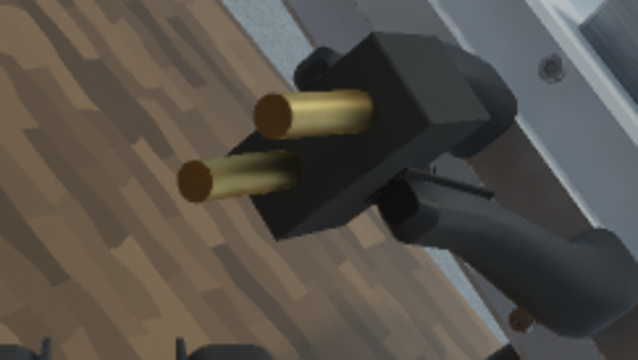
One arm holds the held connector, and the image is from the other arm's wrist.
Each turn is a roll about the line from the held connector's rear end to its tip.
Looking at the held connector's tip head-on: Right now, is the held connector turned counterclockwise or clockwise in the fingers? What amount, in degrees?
5 degrees clockwise

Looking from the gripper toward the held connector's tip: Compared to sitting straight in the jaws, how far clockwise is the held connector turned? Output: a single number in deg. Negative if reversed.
-5

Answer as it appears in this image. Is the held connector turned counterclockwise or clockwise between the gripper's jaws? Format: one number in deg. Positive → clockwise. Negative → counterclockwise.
5
